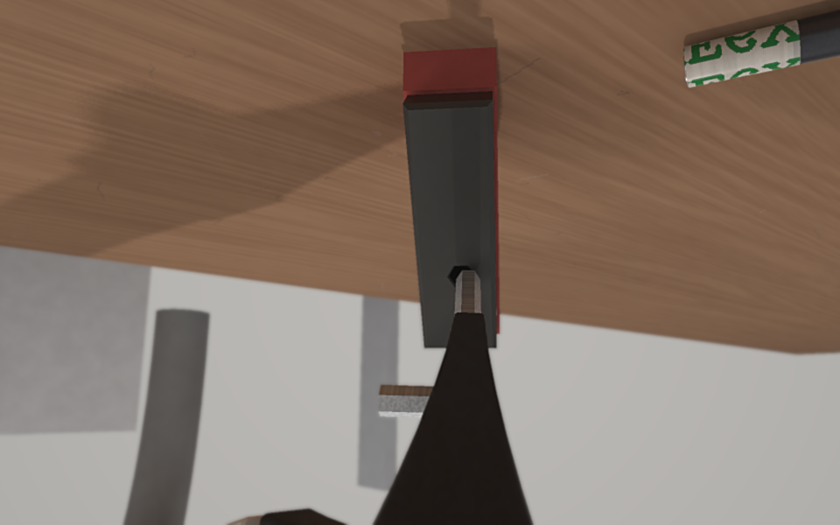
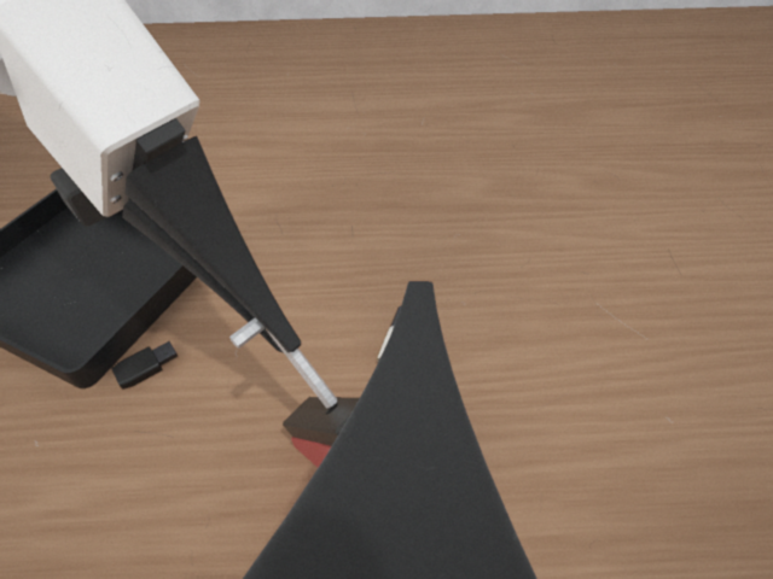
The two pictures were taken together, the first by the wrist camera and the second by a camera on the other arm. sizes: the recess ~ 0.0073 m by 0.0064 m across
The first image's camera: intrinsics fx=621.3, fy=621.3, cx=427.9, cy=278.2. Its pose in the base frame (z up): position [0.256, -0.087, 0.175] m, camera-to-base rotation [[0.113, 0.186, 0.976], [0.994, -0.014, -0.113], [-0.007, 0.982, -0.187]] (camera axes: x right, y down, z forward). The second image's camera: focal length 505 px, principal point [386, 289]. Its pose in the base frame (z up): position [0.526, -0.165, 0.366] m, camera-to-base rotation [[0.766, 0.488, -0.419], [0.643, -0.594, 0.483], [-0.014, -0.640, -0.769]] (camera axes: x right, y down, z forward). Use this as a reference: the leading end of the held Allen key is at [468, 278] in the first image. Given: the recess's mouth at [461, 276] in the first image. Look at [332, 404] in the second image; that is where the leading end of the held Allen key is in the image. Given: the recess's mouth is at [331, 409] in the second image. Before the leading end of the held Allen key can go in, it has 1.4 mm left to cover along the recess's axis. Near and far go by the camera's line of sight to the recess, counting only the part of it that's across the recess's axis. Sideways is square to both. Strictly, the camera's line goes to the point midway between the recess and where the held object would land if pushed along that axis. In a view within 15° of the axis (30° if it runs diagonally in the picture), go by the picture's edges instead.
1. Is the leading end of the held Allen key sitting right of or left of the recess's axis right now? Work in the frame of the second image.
Right

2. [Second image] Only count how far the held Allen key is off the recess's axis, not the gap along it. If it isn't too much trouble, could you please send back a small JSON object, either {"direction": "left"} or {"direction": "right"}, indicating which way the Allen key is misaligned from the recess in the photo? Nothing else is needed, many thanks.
{"direction": "right"}

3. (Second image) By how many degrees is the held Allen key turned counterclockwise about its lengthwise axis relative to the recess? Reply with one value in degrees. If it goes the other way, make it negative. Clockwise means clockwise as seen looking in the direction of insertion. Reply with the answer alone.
-3

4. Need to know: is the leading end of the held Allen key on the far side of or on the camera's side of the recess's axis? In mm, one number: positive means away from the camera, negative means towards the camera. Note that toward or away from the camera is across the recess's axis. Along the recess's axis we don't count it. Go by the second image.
+0.5

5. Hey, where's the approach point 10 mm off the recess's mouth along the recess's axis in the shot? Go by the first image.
[459, 294]

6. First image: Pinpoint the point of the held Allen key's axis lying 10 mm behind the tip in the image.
[468, 297]

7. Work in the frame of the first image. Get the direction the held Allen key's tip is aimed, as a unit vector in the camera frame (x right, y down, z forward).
[0.06, -0.50, 0.86]

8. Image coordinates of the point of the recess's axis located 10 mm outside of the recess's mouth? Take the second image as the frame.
[318, 393]

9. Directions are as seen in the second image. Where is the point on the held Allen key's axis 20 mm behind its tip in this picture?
[307, 372]

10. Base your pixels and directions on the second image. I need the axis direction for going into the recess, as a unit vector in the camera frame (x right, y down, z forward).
[0.59, 0.79, 0.17]

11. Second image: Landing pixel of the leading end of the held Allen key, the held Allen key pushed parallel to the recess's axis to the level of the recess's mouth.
[334, 406]

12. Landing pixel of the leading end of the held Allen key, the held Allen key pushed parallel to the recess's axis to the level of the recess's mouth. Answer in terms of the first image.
[468, 276]
